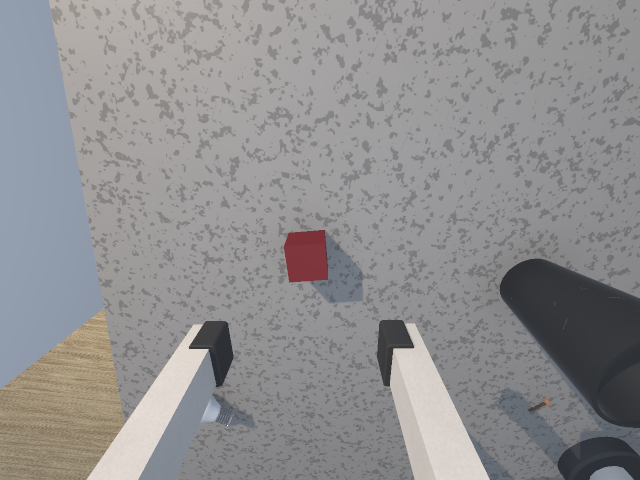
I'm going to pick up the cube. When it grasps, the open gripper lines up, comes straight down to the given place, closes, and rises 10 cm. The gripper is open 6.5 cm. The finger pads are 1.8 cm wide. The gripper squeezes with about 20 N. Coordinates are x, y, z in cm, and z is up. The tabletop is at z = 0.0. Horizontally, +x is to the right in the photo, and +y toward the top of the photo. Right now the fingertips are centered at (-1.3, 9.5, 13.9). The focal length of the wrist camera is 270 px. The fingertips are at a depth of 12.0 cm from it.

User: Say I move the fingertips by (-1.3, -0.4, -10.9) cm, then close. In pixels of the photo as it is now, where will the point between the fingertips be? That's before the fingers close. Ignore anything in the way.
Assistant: (297, 250)

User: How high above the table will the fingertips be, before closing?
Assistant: 3.0 cm

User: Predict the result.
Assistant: It's held firmly, and lifts cleanly.
